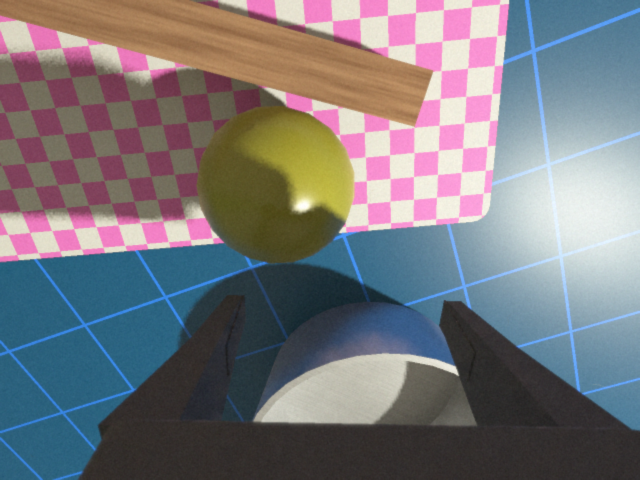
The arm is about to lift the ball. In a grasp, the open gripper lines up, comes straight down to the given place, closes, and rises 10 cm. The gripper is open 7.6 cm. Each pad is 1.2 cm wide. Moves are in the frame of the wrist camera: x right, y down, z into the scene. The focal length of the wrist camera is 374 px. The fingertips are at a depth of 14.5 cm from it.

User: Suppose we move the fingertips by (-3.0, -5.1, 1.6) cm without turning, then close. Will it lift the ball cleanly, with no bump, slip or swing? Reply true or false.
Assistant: true

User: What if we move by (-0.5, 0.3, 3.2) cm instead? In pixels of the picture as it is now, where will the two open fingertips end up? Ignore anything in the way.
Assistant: (248, 302) and (409, 306)

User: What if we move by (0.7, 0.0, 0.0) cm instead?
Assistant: (263, 307) and (459, 312)

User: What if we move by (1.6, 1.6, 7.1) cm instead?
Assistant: (298, 312) and (429, 316)

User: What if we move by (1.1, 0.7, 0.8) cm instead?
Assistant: (276, 322) and (462, 327)

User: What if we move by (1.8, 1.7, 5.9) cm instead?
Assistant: (299, 319) and (438, 323)

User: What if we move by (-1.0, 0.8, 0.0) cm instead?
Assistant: (219, 329) and (415, 333)

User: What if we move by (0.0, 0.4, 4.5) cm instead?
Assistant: (263, 300) and (412, 304)
